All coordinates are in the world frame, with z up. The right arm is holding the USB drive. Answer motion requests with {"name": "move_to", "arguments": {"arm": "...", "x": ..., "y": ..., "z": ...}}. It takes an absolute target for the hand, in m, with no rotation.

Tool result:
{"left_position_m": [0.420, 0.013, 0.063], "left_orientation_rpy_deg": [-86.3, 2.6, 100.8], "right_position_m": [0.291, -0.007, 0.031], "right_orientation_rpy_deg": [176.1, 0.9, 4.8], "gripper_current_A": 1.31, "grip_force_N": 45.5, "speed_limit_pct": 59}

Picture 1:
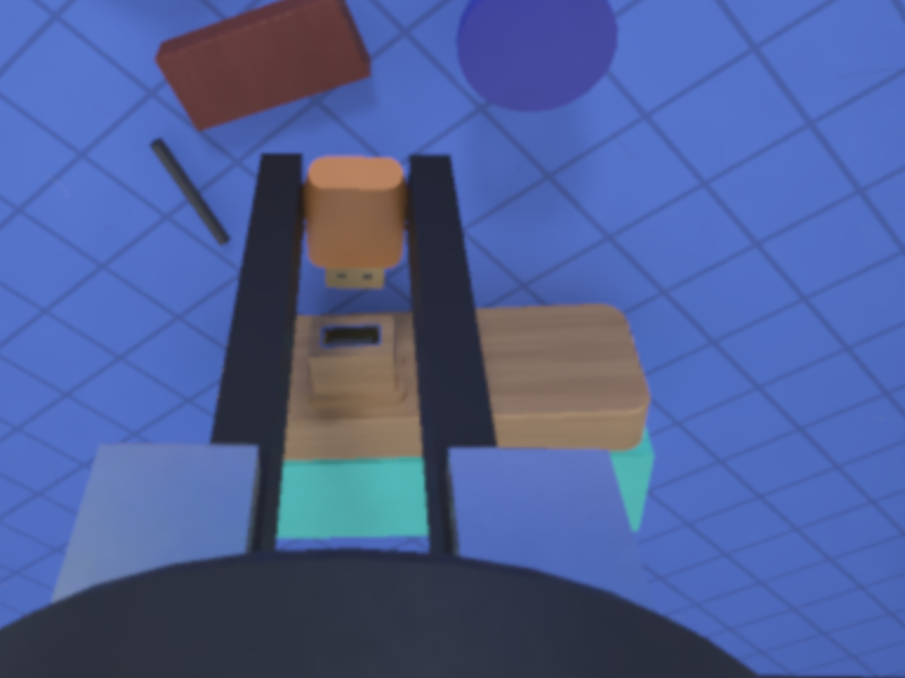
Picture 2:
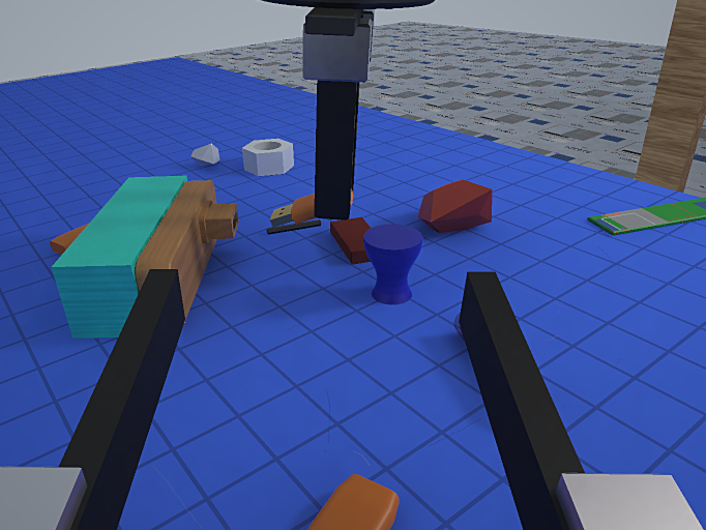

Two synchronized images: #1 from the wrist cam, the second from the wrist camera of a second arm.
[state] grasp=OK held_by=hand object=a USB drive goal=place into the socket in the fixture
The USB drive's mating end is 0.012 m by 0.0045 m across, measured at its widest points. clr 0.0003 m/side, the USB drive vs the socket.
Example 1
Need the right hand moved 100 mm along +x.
{"name": "move_to", "arguments": {"arm": "right", "x": 0.391, "y": -0.007, "z": 0.031}}
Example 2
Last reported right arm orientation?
[176.1, 0.9, 4.8]
